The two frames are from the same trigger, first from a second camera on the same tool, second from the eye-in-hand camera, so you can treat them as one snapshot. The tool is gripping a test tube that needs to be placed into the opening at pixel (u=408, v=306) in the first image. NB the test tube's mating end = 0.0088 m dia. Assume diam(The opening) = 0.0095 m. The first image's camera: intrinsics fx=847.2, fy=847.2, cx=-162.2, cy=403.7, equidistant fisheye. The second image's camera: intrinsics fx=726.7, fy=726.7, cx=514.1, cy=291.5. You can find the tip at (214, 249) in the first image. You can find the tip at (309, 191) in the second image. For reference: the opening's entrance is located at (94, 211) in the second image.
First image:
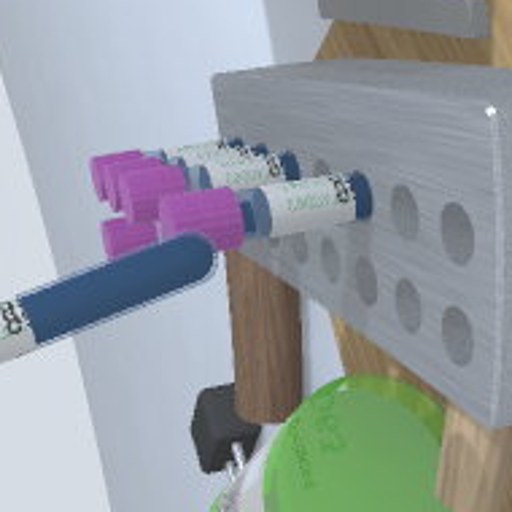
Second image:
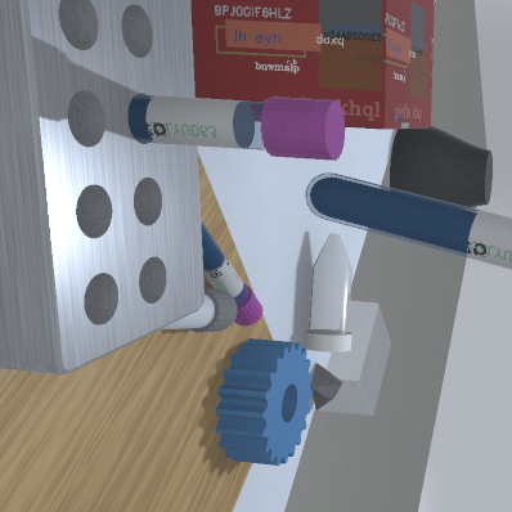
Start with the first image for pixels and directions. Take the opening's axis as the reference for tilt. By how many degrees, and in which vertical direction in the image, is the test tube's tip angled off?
10.2° up
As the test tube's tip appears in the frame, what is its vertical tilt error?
Tip tilted up
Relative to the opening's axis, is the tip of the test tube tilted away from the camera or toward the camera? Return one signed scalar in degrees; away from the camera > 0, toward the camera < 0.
6.0
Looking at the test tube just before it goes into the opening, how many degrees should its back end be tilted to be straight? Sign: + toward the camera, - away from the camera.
-6.0°
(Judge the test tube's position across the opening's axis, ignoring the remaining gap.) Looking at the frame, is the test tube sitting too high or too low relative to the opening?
Too high
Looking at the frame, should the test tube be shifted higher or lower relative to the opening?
Lower
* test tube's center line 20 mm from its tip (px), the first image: (104, 291)
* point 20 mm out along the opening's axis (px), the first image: (306, 325)
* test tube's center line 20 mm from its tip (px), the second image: (406, 216)
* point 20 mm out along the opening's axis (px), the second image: (203, 219)
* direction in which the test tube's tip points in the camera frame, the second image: [-0.95, -0.26, 0.18]
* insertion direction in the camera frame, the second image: [-0.99, -0.08, 0.09]
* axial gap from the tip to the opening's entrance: 33.5 mm
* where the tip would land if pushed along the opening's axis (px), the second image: (141, 179)
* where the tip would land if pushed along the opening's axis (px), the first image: (392, 218)
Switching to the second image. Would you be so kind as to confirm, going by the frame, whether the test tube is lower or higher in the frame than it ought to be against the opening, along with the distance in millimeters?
Higher, 6.5 mm
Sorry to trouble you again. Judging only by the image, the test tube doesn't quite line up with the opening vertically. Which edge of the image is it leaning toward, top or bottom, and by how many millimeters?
Top, 6.5 mm
